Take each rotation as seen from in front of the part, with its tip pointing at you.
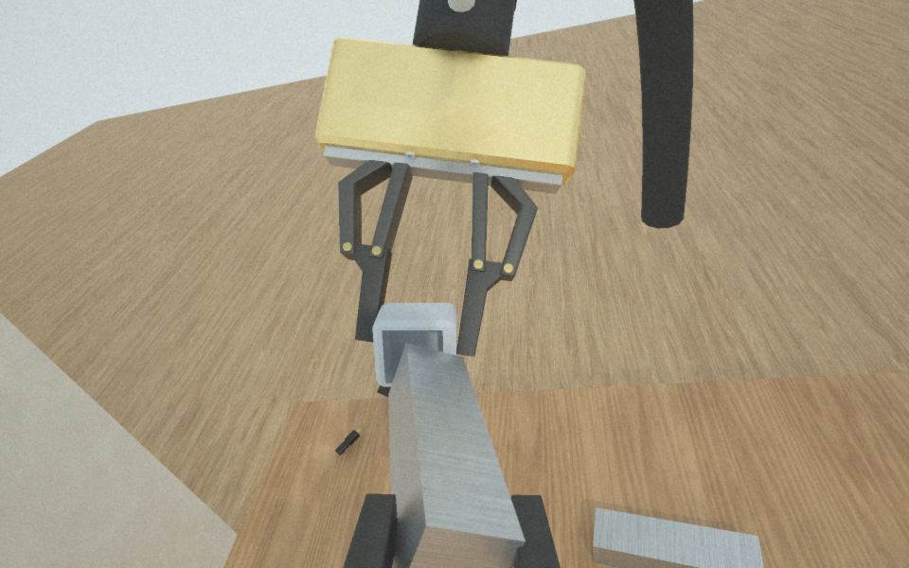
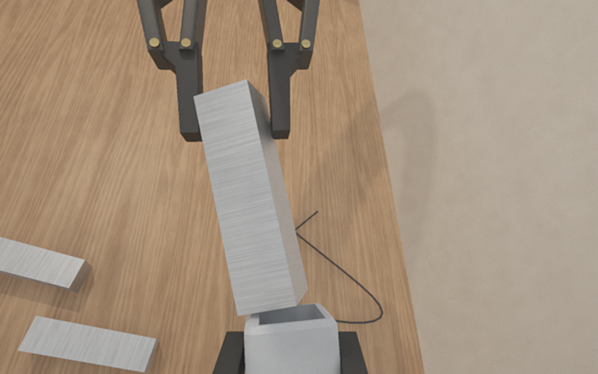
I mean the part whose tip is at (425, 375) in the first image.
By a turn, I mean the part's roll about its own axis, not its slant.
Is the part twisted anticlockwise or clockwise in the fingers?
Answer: Anticlockwise
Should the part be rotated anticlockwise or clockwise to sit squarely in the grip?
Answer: Clockwise
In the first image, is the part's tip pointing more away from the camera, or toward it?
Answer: Away
